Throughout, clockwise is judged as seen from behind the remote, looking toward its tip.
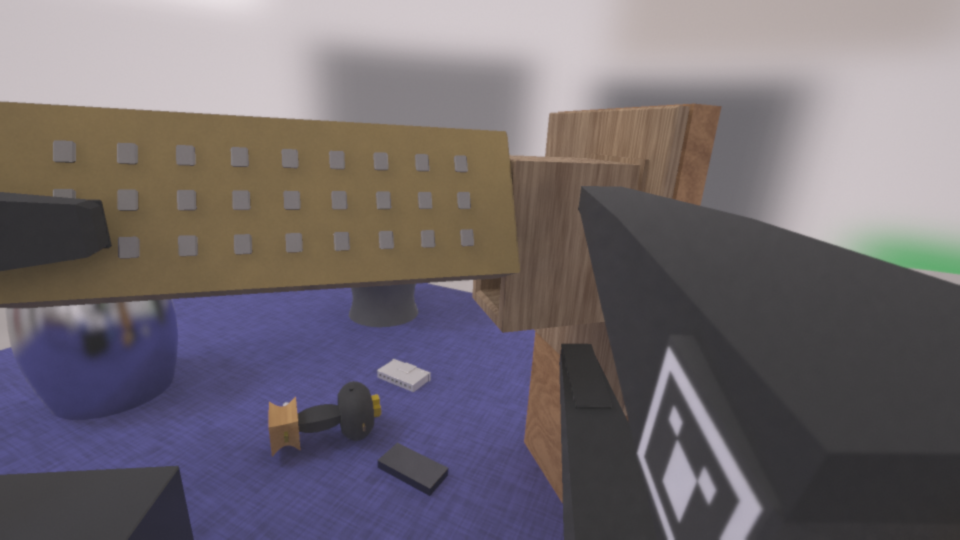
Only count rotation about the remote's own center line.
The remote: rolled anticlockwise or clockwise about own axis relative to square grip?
anticlockwise

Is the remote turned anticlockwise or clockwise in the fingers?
anticlockwise
